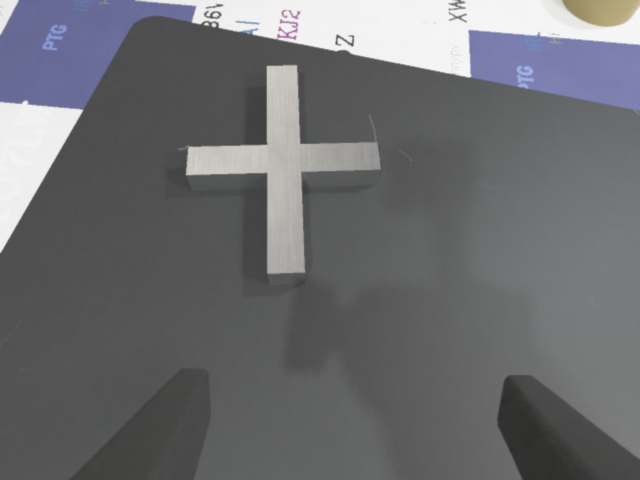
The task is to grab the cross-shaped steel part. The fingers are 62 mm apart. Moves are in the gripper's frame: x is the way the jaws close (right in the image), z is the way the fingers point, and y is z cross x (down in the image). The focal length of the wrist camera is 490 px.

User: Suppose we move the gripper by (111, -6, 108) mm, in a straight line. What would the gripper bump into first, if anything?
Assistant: Nothing

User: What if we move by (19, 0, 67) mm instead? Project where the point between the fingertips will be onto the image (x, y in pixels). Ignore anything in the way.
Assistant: (396, 273)

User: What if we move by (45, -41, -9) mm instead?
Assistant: (638, 233)

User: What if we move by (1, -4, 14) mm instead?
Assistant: (355, 344)

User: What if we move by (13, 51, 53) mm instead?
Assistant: (372, 423)

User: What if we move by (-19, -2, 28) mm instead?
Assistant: (276, 322)

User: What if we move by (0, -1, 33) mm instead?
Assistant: (347, 317)
